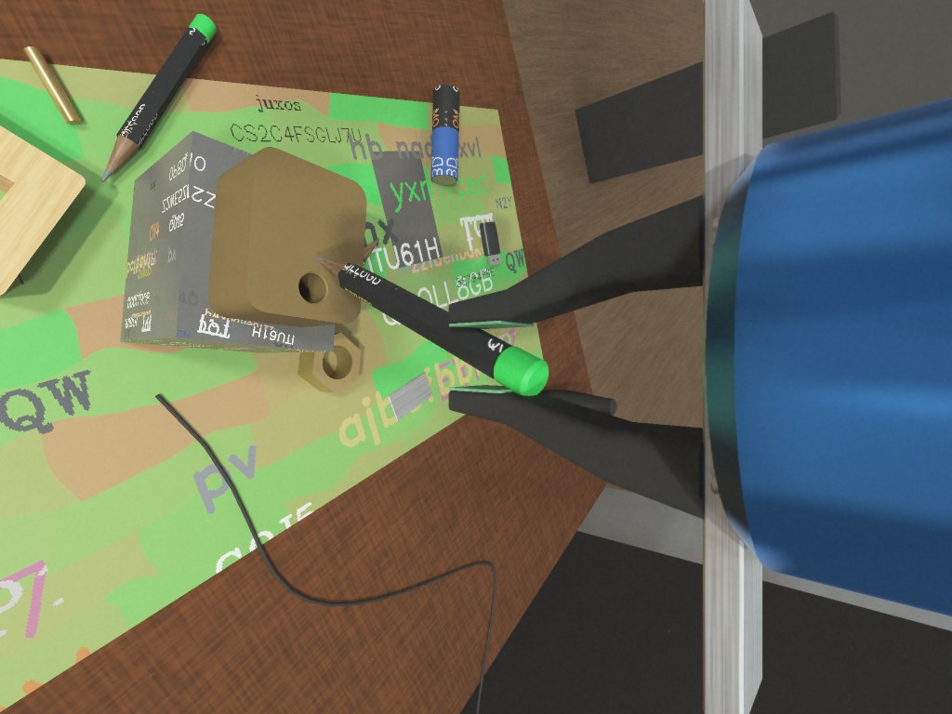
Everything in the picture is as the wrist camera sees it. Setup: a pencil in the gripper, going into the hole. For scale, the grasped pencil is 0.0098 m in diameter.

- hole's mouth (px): (313,288)
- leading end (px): (317,257)
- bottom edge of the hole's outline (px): (318,302)
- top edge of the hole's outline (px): (309,273)
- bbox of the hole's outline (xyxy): [299, 273, 327, 303]
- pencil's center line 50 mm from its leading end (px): (399,303)
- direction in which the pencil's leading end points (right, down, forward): [-0.69, -0.40, 0.60]
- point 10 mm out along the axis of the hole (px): (328,285)
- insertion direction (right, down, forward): [-0.76, 0.00, 0.65]
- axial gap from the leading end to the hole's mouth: 5.4 mm
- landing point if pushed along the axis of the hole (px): (309,259)
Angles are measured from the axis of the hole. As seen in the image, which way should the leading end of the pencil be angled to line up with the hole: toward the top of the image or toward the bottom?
bottom
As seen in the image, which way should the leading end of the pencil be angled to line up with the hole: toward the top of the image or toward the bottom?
bottom
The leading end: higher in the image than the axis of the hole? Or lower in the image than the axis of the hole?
higher
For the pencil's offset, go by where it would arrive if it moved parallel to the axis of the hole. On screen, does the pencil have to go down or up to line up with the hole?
Down
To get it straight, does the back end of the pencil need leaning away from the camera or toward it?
Away from the camera
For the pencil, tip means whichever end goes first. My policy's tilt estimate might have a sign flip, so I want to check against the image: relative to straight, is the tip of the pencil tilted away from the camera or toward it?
The tip is tilted away from the camera.
